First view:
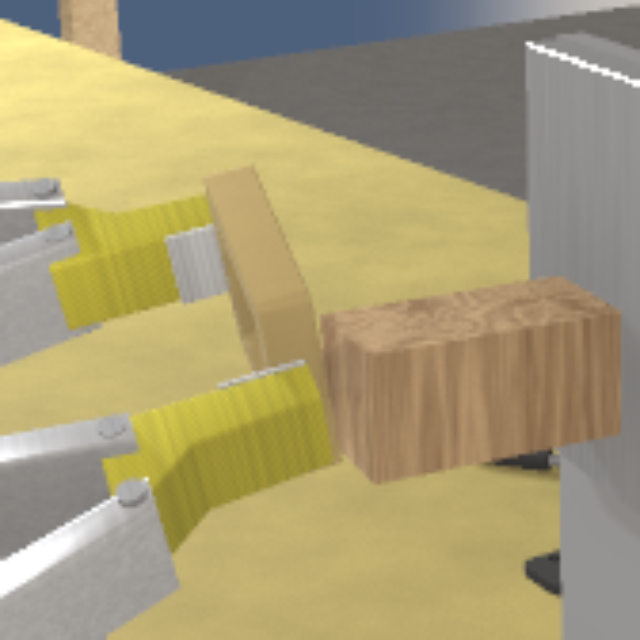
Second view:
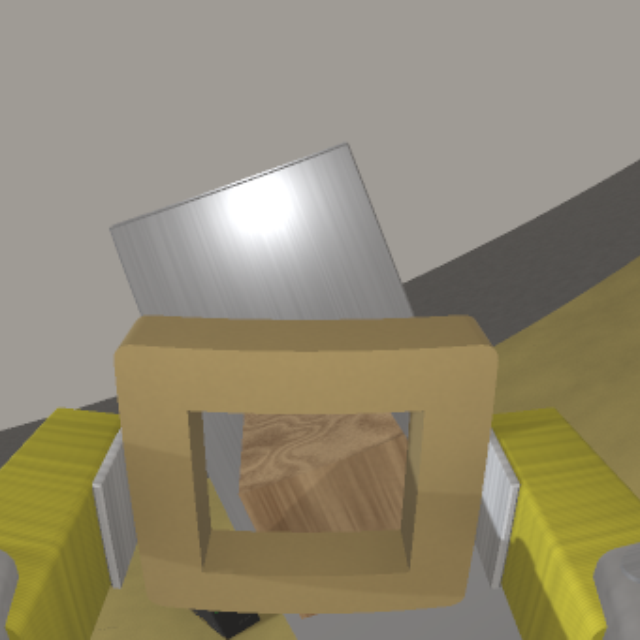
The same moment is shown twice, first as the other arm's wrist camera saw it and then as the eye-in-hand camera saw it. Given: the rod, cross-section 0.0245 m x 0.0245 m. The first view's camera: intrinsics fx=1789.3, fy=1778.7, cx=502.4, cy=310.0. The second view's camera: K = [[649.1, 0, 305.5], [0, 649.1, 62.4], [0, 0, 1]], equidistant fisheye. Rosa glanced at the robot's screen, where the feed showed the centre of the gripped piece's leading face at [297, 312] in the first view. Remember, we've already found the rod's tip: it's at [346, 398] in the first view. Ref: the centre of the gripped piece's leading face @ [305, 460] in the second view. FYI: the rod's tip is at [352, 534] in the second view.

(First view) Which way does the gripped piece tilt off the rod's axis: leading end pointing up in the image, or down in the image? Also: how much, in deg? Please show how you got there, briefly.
Leading end at [297, 312]
10 mm back along its center line: [241, 328]
If it were straight, that would be at [242, 321]
The difference has a component of 6.6 px down in the image
At about 5.72 px/mm, that's 6.6 / 5.72 = 1.2 mm
Its back end leans asin(1.2 / 10) = 7° that way, so its leading end points up in the image
Answer: 7° up
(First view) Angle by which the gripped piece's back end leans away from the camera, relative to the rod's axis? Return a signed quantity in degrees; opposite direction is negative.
11
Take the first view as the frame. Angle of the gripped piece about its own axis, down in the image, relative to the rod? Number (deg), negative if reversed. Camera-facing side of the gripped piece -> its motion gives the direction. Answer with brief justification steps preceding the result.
Across its leading end, its midline runs from [279, 224] to [313, 393]
Matched to the rod, that would run from [270, 207] to [322, 413]
So it's rolled about 20° down in the image
Answer: 20
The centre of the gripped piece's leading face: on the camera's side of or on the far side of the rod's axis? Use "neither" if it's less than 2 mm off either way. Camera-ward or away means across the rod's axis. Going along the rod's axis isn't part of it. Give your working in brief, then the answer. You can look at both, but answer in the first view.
The first view: leading end at [297, 312], rod at [346, 398]
The second view: leading end at [305, 460], rod at [352, 534]
Let g be the gap along the axis, d the offset away from the first view's camera, and s the offset downward in the first view
s ≈ -16.5 mm
In the first view it looks 5.9 mm out along the axis: 0.95 g + 0.31 d + 0.01 s = 5.9
In the second view it looks -2.9 mm across the axis (right is positive): -0.89 d + 0.46 s = -2.9
Solving: g = 8.1 mm, d = -5.3 mm
Answer: Camera's side
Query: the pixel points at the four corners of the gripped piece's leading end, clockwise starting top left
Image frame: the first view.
[250, 159], [311, 296], [343, 467], [285, 326]
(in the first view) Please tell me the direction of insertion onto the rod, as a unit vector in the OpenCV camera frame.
[0.90, -0.15, 0.40]
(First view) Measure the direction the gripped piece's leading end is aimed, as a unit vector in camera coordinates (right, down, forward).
[0.94, -0.28, 0.21]
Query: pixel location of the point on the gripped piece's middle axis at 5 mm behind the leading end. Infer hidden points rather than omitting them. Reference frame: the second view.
[305, 483]
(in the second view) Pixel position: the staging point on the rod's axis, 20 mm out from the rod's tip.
[375, 609]
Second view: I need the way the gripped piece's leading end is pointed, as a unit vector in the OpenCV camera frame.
[0.00, 0.00, 1.00]
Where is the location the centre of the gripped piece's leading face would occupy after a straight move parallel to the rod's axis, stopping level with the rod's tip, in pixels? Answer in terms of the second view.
[301, 439]
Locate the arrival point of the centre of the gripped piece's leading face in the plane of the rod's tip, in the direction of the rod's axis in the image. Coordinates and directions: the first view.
[340, 305]
